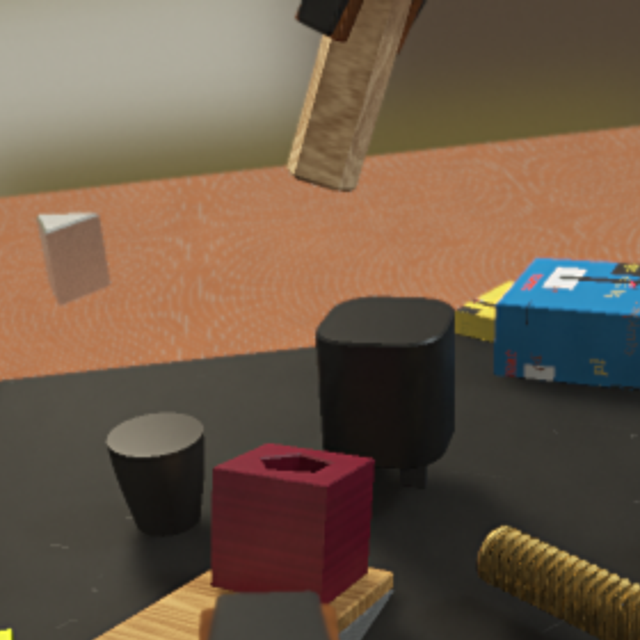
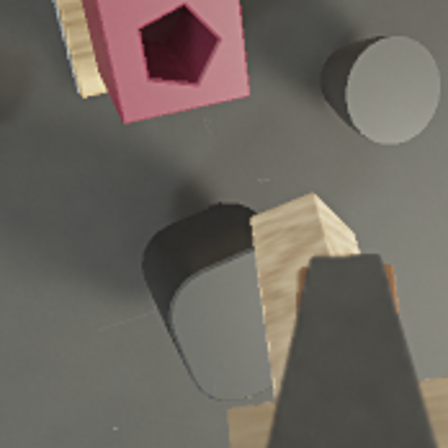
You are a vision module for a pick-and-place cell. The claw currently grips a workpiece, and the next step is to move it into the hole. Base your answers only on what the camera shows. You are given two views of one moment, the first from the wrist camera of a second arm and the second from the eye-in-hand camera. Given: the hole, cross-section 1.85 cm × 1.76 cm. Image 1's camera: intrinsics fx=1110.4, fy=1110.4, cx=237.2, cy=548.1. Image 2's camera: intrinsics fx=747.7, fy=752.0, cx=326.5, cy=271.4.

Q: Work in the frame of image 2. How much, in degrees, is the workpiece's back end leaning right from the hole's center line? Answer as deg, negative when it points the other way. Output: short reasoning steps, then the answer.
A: Leading end at (297, 235)
10 mm back along its center line: (305, 272)
If it were straight, that would be at (321, 267)
The difference has a component of 15.1 px left
At about 5.95 px/mm, that's 15.1 / 5.95 = 2.5 mm
Its back end leans asin(2.5 / 10) = 14° that way, so its leading end points right
Answer: -14

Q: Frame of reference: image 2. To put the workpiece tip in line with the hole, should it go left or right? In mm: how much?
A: 1.6 mm left

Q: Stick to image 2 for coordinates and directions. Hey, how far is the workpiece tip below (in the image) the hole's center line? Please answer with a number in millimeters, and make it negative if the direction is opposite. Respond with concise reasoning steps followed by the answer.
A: Leading end at (297, 235), hole at (178, 48)
Gap along the axis ≈ 67.8 mm
Pushed straight in, it lands at (190, 88)
Its miss has a component of 41.5 px down in the image
Scale that way ≈ 4.2 px/mm
Offset = 41.5 / 4.2 = 9.9 mm
Answer: 9.9
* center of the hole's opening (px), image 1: (295, 462)
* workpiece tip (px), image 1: (318, 183)
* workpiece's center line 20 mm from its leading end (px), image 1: (343, 97)
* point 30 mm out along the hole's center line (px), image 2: (217, 98)
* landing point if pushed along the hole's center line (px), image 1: (307, 453)

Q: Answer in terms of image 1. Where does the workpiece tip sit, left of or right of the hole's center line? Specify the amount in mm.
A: 3.2 mm right

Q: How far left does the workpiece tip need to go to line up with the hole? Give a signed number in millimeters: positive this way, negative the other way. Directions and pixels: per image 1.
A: 3.2

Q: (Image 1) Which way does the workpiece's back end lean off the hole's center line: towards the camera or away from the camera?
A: towards
